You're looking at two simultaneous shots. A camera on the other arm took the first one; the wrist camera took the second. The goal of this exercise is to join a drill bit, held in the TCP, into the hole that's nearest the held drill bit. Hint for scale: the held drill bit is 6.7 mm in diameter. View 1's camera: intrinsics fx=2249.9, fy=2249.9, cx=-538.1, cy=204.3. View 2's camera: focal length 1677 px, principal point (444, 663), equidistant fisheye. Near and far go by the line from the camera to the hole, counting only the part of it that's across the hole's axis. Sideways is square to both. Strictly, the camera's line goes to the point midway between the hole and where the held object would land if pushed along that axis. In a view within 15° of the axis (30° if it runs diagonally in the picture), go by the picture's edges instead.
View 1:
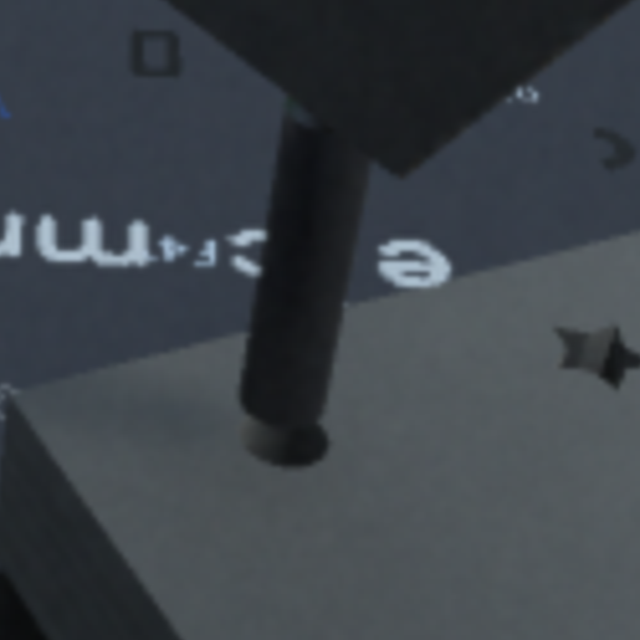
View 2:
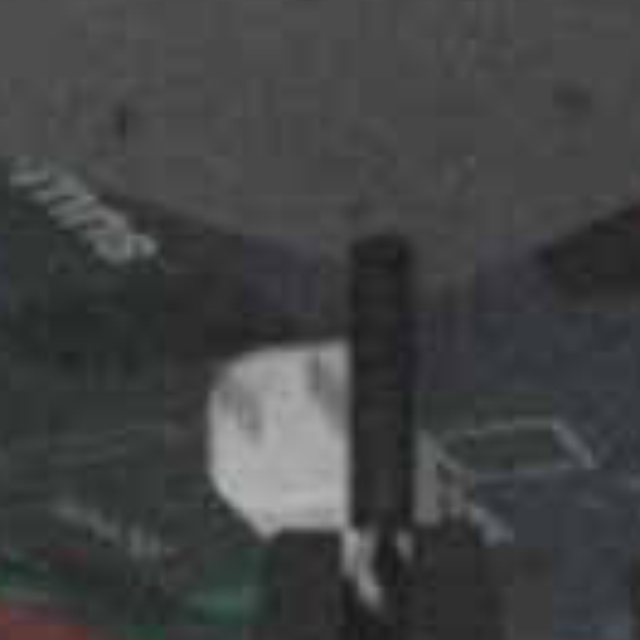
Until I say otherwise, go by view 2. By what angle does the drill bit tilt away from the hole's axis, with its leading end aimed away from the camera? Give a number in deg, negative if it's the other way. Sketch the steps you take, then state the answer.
Leading end at (381, 243)
30 mm back along its center line: (382, 532)
If it were straight, that would be at (387, 530)
The difference has a component of 2.2 px further from the camera
At about 2.85 px/mm, that's 2.2 / 2.85 = 0.8 mm
Its rear end leans asin(0.8 / 30) = 2° that way, so its leading end points nearer to the camera
Answer: -2

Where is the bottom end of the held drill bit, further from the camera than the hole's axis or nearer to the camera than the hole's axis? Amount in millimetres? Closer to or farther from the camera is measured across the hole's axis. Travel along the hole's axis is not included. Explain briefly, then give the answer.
View 2: leading end at (381, 243), hole at (380, 213)
View 1: leading end at (280, 406), hole at (283, 437)
Let g be the gap along the axis, d the offset away from view 2's camera, and s the offset to the right in view 2
s ≈ 0.0 mm
In view 2 it looks 3.1 mm out along the axis: 0.89 g + 0.45 d = 3.1
In view 1 it looks -0.7 mm across the axis (right is positive): -0.99 d - 0.17 s = -0.7
Solving: g = 3.1 mm, d = 0.7 mm
Answer: 0.7 mm further
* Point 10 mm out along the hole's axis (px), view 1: (303, 345)
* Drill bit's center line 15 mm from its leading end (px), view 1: (306, 260)
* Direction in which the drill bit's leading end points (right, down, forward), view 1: [0.08, 0.80, 0.59]
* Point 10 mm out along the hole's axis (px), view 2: (381, 303)
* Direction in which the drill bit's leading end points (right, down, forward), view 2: [-0.01, -0.99, 0.17]
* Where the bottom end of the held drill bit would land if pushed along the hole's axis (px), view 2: (380, 216)
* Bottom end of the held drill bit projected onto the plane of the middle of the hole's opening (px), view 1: (274, 434)
